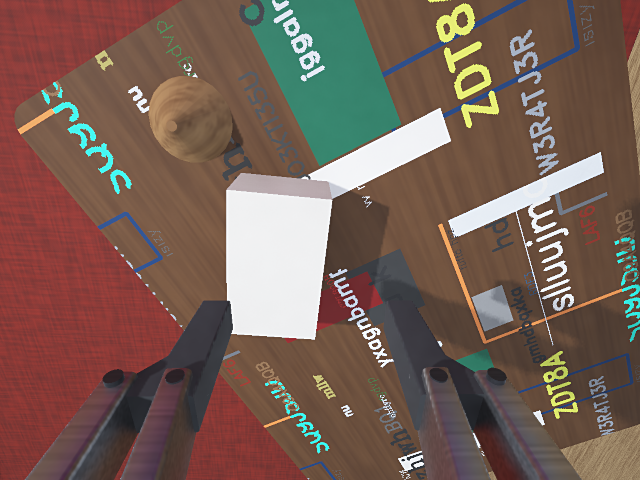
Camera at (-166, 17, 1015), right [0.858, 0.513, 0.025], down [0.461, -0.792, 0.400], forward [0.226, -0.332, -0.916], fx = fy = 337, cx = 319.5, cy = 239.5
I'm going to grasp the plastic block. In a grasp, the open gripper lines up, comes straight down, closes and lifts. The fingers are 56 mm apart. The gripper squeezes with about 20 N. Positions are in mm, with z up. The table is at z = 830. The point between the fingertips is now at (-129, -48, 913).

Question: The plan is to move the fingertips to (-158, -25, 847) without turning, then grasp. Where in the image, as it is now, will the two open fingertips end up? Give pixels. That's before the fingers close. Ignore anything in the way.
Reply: (225, 179) and (337, 181)

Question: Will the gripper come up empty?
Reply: No
